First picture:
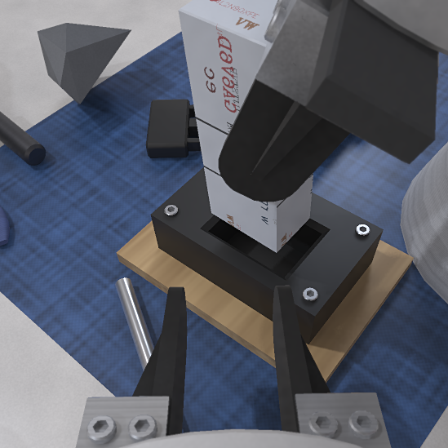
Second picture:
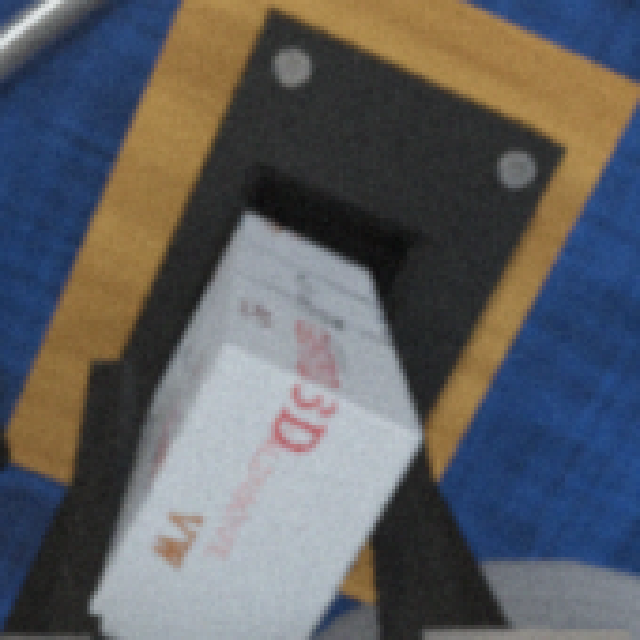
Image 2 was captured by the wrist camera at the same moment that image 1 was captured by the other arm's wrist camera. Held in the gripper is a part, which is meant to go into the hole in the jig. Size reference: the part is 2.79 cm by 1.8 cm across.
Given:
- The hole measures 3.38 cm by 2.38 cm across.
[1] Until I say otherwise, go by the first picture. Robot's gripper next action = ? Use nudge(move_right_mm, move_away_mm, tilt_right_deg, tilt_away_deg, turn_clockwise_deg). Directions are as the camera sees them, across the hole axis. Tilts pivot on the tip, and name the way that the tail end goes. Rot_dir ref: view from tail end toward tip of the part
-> nudge(1.9, 3.8, 3, 1, -2)
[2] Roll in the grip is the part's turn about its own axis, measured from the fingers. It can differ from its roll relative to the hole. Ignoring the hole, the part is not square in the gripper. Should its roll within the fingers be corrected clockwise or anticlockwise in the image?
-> Anticlockwise
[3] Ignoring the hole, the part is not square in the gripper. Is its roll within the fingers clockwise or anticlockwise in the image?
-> Clockwise
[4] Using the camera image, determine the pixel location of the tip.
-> x=259, y=216
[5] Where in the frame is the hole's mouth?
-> x=265, y=229
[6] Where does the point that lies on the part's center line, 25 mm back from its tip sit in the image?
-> x=257, y=160
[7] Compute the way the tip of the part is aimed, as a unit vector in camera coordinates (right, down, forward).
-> [0.07, 0.53, 0.84]
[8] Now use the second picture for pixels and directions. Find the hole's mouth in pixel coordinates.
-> x=289, y=319
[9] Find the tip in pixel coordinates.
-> x=260, y=333
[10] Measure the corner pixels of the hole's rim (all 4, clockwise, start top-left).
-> x=260, y=178, x=415, y=246, x=315, y=450, x=167, y=389
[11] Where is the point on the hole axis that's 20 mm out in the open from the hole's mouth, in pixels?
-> x=292, y=362
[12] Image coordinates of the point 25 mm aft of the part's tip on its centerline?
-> x=257, y=385
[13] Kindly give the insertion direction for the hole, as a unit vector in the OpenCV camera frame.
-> [0.00, -0.32, 0.95]
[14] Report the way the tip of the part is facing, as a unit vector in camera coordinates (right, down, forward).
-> [0.01, -0.27, 0.96]
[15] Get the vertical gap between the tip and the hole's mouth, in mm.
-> 11.2
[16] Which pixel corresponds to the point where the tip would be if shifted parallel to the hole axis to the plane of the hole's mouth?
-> x=260, y=311
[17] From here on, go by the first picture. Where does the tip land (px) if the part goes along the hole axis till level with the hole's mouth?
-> x=259, y=237
